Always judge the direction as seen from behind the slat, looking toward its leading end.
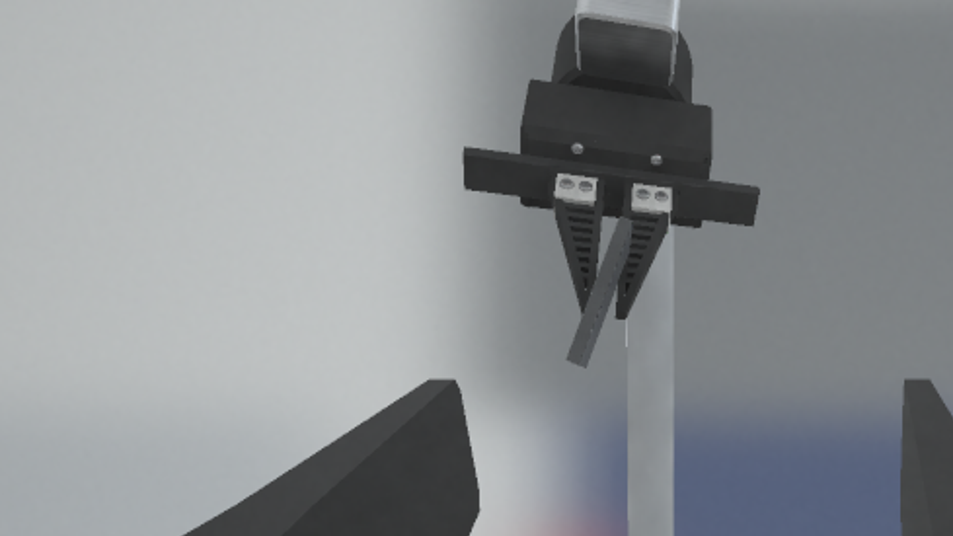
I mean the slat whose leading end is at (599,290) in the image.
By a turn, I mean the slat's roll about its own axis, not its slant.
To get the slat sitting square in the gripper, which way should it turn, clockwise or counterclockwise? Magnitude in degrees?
clockwise, 16 degrees
